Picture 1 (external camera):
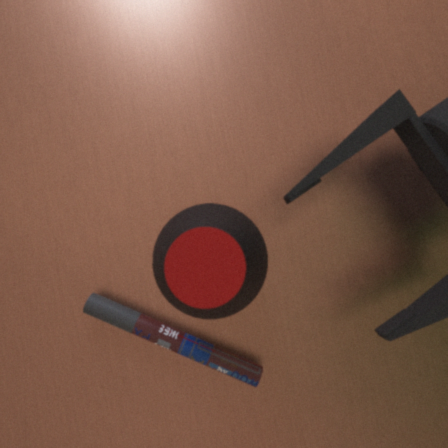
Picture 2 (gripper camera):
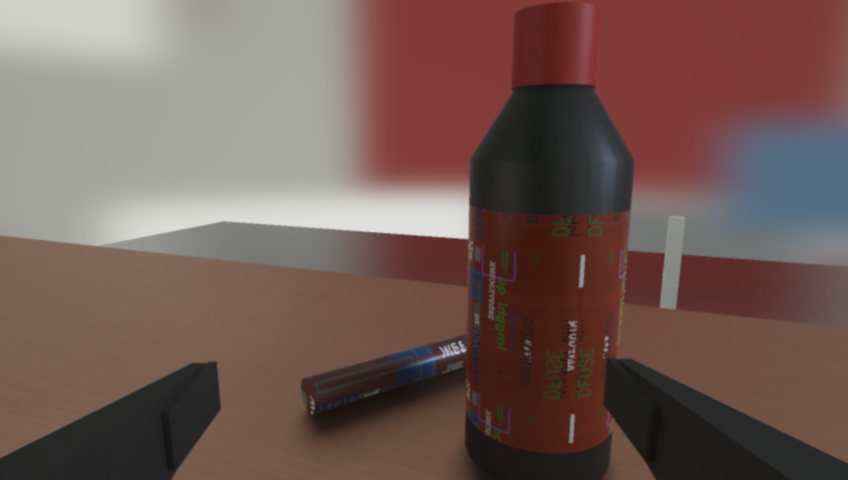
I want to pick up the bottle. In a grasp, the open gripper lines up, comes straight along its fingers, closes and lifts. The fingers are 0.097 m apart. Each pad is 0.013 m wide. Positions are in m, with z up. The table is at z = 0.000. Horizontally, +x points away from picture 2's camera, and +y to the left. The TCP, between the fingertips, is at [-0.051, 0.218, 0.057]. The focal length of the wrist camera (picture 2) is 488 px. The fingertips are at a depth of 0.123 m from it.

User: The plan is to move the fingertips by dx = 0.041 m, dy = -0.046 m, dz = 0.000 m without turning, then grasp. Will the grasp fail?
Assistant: Yes.

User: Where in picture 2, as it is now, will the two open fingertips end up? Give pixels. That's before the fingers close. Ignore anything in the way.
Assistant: [408, 323] and [696, 321]

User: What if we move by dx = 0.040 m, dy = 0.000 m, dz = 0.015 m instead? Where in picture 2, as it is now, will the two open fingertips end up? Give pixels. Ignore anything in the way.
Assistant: [266, 283] and [563, 281]

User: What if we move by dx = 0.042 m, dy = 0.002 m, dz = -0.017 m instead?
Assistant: [268, 369] and [550, 366]

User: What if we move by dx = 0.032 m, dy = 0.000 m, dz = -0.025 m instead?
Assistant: [266, 407] and [563, 403]

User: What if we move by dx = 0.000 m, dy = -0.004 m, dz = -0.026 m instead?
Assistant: [241, 477] and [610, 472]

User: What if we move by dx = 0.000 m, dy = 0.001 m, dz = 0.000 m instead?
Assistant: [216, 384] and [600, 380]

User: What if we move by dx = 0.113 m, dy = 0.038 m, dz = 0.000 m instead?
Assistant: [237, 269] and [440, 268]
